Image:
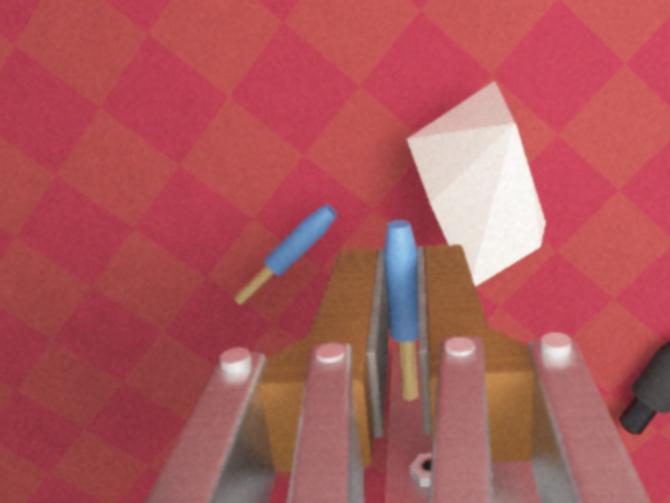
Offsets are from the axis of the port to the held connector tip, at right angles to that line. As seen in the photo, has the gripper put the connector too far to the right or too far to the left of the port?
It has put it too far to the left.

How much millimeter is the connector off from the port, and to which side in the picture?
4 mm to the left

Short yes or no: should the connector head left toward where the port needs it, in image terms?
No
